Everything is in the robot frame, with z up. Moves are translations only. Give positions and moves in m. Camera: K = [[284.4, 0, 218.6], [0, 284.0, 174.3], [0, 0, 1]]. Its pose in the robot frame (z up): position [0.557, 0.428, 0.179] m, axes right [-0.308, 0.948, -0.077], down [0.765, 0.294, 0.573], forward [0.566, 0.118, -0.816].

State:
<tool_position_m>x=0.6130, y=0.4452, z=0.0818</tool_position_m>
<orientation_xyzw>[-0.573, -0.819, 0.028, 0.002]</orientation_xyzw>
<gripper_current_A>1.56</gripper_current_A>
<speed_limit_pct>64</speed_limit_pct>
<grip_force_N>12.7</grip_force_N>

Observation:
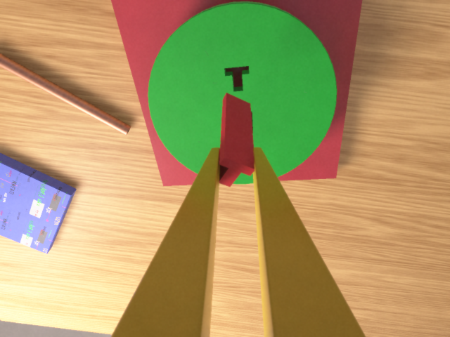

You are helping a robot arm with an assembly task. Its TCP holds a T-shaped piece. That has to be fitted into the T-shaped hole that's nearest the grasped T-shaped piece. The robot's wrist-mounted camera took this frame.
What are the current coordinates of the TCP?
x=0.6130, y=0.4452, z=0.0818
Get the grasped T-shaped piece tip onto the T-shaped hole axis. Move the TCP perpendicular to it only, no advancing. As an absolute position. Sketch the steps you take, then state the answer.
Now at x=0.6130, y=0.4452, z=0.0818
Move by x=-0.0063, y=-0.0004, z=0.0000
x: 0.6130 - 0.0063 = 0.6067
y: 0.4452 - 0.0004 = 0.4448
z: 0.0818 + 0.0000 = 0.0818
Answer: x=0.6067, y=0.4448, z=0.0818
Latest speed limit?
64%
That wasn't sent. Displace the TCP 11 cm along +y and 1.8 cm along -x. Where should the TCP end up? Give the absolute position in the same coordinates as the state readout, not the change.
x=0.5950, y=0.5552, z=0.0818
